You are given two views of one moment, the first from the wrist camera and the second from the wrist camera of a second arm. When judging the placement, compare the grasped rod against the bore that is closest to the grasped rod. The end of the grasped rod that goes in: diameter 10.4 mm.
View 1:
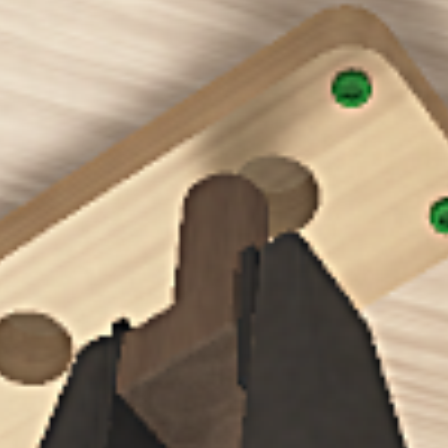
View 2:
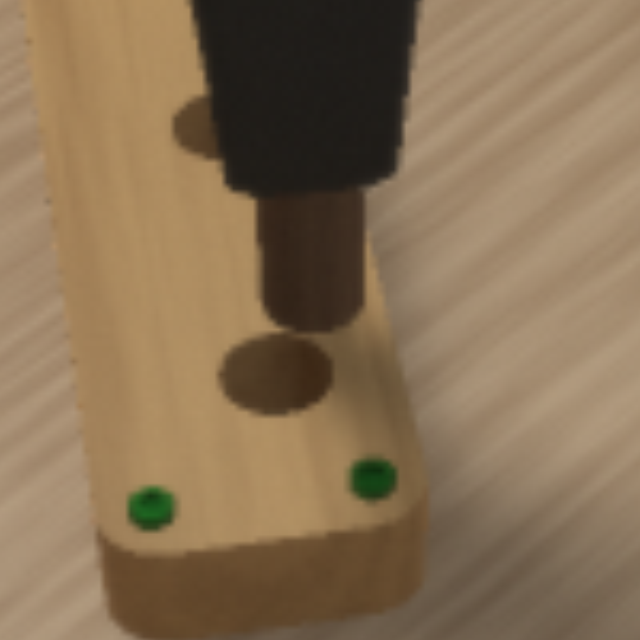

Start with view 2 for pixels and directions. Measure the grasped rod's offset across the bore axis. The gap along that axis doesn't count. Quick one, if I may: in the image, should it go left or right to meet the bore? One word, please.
left
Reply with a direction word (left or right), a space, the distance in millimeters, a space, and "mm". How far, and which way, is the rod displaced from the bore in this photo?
right 4 mm
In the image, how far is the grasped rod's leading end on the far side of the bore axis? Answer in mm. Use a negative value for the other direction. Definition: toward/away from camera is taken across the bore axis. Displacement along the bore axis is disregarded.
4
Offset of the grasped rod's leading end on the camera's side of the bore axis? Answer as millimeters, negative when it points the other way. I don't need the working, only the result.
-4
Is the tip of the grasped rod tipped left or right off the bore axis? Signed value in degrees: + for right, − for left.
0
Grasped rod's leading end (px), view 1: (225, 211)
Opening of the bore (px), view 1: (273, 196)
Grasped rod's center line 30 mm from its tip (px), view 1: (217, 355)
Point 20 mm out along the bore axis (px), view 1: (274, 283)
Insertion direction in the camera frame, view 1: [0.00, -0.42, 0.91]
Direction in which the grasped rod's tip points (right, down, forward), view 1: [0.00, -0.42, 0.91]
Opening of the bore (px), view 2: (276, 373)
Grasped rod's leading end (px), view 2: (312, 297)
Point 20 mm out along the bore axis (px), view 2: (268, 224)
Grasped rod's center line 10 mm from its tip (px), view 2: (310, 222)
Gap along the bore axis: 6 mm
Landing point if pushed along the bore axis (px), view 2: (314, 340)
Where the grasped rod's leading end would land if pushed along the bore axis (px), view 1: (226, 187)
